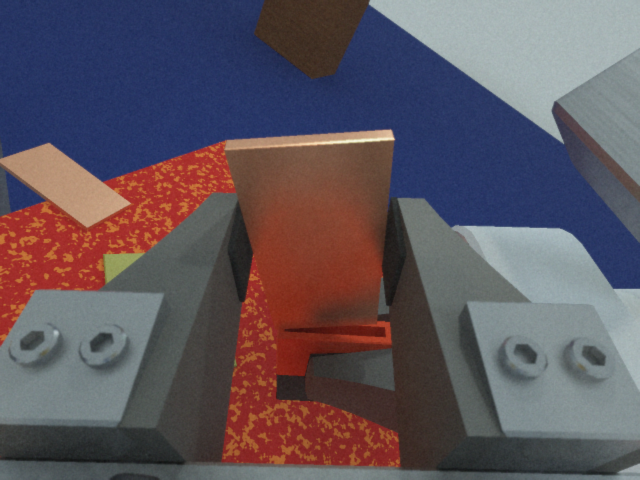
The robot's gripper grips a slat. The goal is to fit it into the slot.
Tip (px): (325,322)
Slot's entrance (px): (335,329)
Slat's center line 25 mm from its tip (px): (320,269)
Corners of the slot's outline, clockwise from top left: (285,321), (384,327), (386,337), (284,331)
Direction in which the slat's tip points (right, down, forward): [0.06, 0.67, 0.74]
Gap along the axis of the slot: 2.2 mm
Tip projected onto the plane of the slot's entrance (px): (324,326)

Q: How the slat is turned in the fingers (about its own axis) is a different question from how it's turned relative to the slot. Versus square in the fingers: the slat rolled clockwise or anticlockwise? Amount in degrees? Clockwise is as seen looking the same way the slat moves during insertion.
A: 2 deg anticlockwise

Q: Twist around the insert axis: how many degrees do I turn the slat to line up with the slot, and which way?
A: 2°, clockwise
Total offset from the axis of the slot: 3.2 mm
